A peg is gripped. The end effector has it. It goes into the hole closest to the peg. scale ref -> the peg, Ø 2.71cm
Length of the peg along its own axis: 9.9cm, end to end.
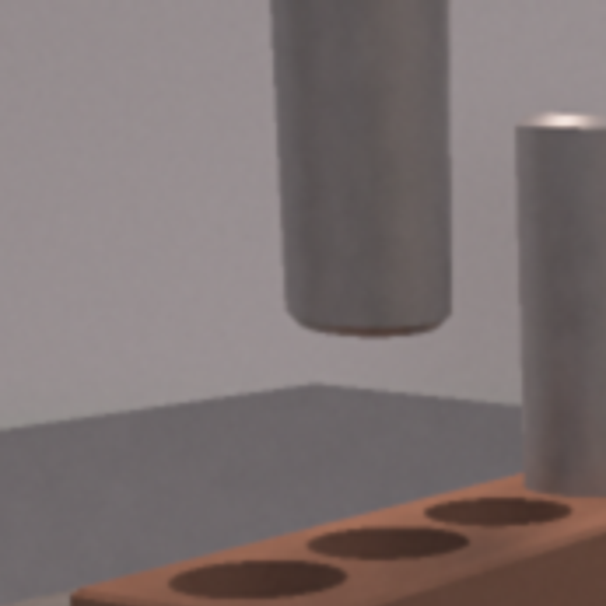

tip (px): (369, 322)
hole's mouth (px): (388, 542)
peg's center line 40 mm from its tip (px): (362, 61)
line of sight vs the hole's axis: 78°
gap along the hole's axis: 35.6 mm
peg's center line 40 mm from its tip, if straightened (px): (355, 60)
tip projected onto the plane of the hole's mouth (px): (381, 537)

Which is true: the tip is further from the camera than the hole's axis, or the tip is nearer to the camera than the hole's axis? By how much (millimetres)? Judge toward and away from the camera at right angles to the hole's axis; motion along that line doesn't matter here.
Unclear from this view: somewhere between 3.0 mm further and 15.0 mm further. A closer look or another angle would help.

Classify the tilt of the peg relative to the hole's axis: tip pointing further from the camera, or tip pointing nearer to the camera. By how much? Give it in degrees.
further, 6°

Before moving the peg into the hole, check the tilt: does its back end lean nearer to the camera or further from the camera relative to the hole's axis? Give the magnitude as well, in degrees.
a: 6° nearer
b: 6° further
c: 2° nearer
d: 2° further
a

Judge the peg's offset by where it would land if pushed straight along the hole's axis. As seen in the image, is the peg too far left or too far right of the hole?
Too far left
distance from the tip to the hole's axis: 4.4 mm
